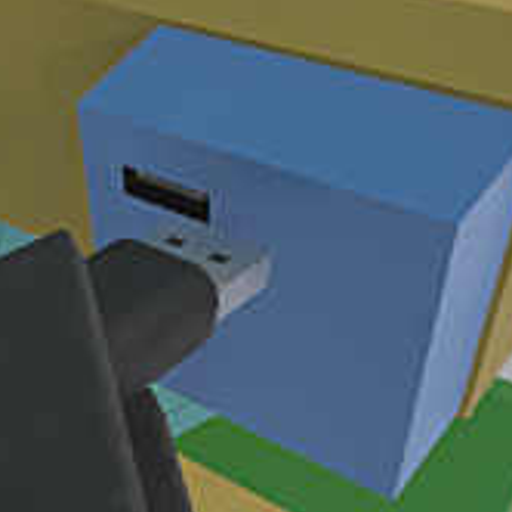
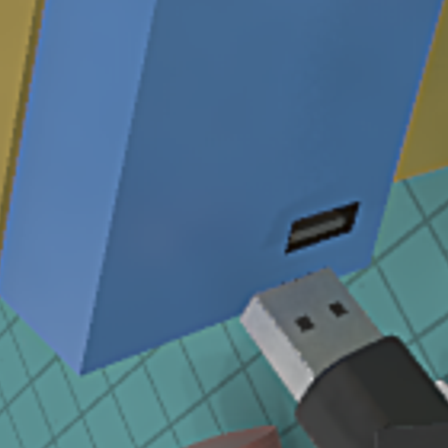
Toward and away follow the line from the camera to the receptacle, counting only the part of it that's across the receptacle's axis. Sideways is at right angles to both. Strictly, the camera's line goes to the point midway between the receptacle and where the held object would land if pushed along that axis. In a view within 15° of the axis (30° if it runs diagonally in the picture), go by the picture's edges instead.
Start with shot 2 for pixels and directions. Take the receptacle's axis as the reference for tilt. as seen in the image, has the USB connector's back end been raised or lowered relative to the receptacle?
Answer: it's been lowered.
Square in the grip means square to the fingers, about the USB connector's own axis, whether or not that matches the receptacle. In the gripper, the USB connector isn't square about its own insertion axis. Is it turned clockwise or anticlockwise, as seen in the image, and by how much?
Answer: clockwise, 17°
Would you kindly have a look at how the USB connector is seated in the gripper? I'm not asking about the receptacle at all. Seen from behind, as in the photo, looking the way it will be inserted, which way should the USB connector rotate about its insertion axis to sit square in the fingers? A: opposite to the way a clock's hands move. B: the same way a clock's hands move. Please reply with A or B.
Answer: A
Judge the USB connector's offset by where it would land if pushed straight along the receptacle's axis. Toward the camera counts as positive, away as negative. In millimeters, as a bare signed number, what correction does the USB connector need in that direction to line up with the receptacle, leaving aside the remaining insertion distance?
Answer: -8.3
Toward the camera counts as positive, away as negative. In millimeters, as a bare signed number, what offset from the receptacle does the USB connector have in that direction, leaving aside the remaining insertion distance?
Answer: 8.3
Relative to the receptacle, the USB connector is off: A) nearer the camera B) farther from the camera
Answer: A
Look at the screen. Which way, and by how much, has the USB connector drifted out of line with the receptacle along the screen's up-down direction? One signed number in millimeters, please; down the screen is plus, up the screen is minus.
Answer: +8.8 mm
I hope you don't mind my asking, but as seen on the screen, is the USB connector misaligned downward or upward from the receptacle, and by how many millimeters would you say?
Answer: Downward, 8.8 mm
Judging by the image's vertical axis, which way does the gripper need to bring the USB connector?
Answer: Up
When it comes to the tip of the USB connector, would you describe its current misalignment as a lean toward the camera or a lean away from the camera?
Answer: Toward
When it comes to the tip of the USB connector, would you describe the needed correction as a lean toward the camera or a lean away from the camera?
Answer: Away
